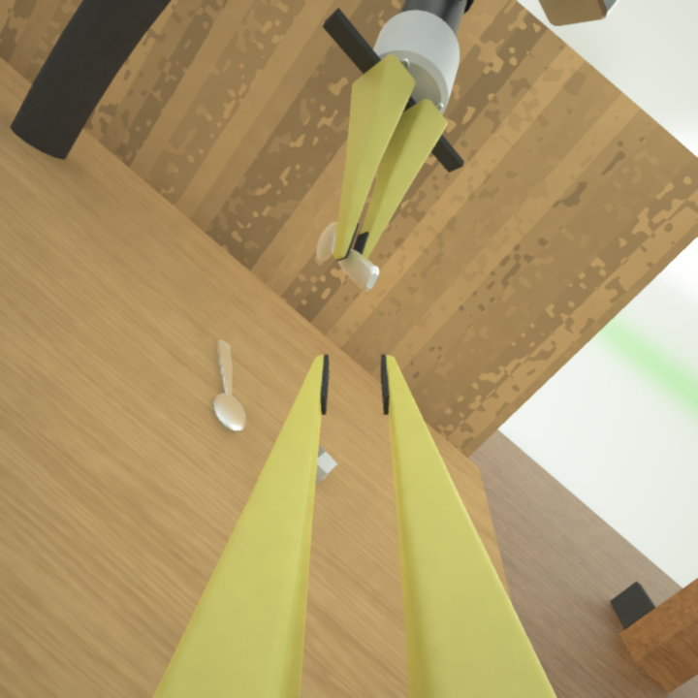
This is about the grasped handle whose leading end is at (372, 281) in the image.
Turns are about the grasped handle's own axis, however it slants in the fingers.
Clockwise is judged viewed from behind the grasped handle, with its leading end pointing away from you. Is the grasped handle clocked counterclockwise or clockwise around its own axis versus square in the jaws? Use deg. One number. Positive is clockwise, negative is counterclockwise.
10
